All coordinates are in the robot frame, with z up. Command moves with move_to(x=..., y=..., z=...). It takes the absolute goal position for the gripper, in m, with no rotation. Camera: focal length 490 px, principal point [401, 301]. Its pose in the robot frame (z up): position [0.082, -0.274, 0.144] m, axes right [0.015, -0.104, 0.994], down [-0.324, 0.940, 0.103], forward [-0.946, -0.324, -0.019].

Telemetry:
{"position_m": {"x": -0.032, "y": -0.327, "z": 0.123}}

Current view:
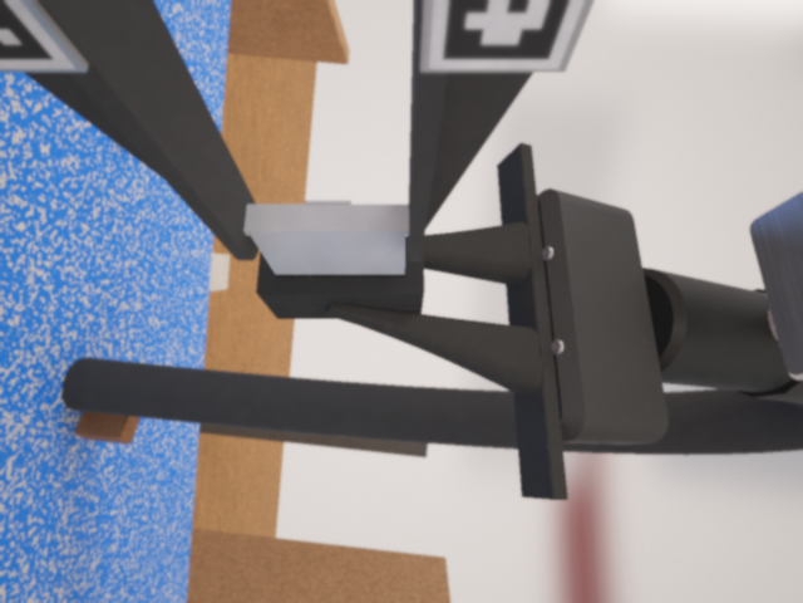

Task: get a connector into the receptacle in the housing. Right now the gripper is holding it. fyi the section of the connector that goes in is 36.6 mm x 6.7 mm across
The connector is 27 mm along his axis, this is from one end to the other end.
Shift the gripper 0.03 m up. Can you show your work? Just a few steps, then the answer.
Now at {"x": -0.032, "y": -0.327, "z": 0.123}
Move by {"x": 0.000, "y": 0.000, "z": 0.030}
x: -0.032 + 0.000 = -0.032
y: -0.327 + 0.000 = -0.327
z: 0.123 + 0.030 = 0.153
Answer: move_to(x=-0.032, y=-0.327, z=0.153)
